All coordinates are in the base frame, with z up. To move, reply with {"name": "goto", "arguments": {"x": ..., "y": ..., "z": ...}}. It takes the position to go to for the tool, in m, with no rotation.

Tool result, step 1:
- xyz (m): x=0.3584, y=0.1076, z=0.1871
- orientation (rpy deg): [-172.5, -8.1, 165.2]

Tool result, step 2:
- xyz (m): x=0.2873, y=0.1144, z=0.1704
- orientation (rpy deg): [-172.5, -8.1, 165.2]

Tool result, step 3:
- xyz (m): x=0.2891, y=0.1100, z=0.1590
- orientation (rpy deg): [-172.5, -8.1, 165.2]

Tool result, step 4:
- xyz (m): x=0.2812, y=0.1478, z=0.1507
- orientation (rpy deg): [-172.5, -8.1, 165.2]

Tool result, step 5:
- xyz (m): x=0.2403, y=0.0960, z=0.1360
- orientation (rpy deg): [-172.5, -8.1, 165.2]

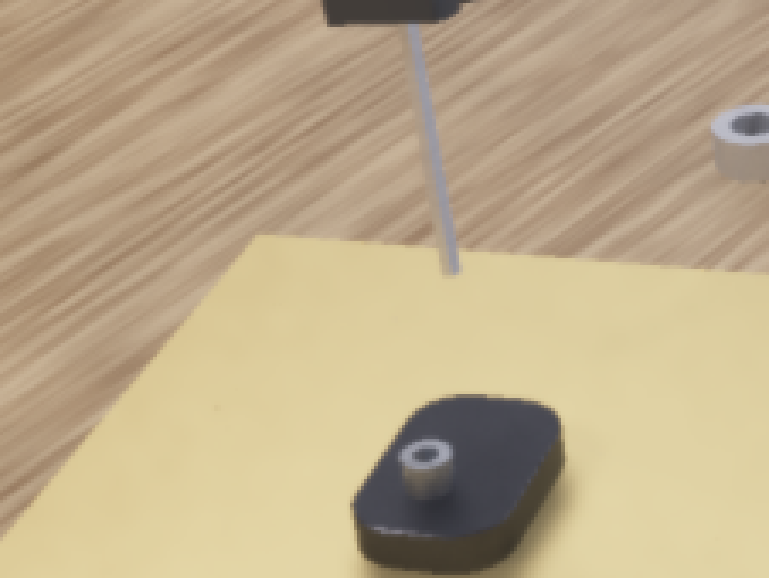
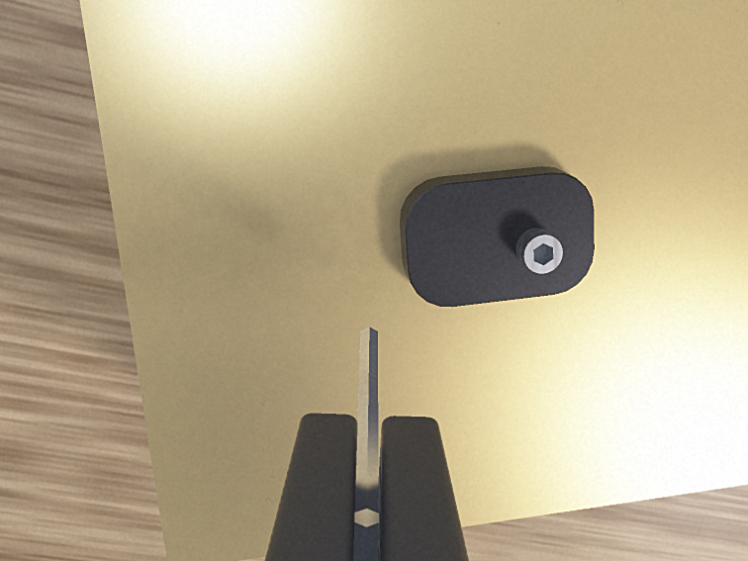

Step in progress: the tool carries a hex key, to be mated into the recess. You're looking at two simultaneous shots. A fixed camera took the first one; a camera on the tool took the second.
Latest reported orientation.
[-172.5, -8.1, 165.2]
